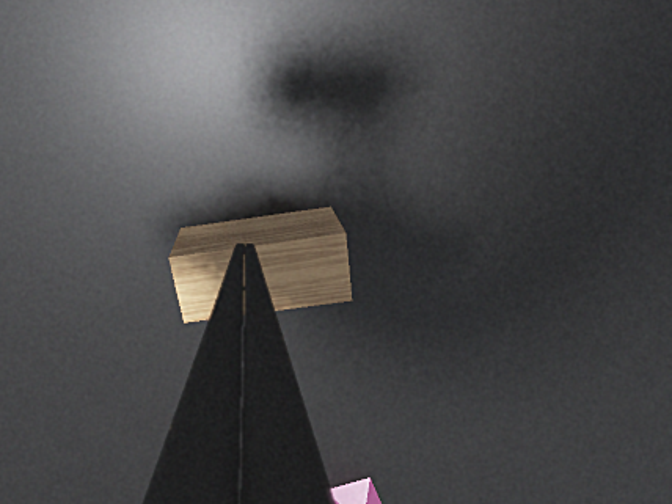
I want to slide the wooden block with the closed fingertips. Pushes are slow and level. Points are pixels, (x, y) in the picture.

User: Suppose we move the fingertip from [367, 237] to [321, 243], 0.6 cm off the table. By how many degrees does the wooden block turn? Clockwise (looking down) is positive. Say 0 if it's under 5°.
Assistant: 0
